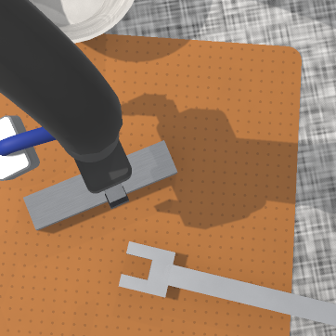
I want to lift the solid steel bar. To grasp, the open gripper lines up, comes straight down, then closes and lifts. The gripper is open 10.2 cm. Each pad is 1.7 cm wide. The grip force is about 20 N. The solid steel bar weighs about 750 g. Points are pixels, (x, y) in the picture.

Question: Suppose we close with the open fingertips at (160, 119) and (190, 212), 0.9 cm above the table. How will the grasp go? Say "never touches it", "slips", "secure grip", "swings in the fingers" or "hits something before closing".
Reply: swings in the fingers
